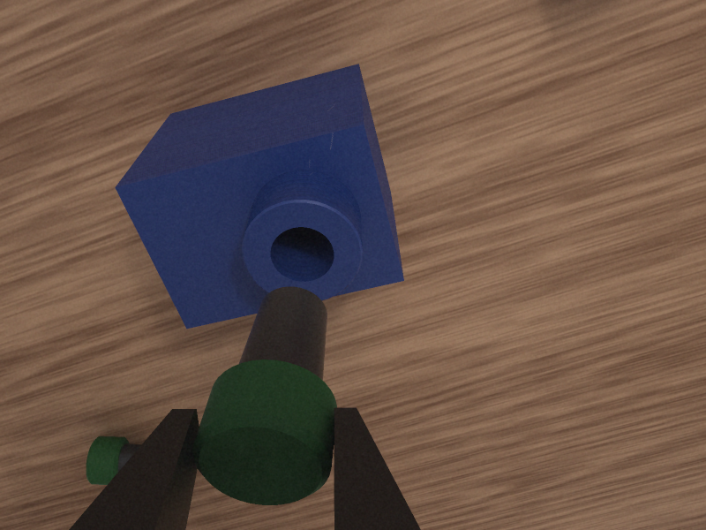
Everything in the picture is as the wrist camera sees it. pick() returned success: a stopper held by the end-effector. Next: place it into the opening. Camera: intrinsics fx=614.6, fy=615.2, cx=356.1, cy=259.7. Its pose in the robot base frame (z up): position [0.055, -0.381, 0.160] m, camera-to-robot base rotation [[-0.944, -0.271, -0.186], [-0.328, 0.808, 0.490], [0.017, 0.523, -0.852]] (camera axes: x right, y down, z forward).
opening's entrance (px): [302, 255]
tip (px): [293, 313]
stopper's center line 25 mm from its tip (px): [265, 445]
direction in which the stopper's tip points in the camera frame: [0.05, -0.57, 0.82]
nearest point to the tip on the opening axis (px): [293, 330]
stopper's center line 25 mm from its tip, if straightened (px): [278, 437]
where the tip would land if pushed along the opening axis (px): [302, 240]
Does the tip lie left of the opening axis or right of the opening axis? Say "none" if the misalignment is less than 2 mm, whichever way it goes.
none
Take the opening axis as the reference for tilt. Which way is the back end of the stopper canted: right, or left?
It's canted left.
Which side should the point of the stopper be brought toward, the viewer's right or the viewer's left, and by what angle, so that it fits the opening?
The viewer's left, 3°
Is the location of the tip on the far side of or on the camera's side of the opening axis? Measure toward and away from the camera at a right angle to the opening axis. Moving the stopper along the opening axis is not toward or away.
camera's side
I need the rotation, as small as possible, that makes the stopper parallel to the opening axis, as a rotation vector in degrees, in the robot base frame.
[4, -3, 0]
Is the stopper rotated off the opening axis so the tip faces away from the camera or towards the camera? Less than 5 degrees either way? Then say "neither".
neither
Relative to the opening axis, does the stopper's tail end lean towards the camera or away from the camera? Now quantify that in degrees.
away, 4 degrees
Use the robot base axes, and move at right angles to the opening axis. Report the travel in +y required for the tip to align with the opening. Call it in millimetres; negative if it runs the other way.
3
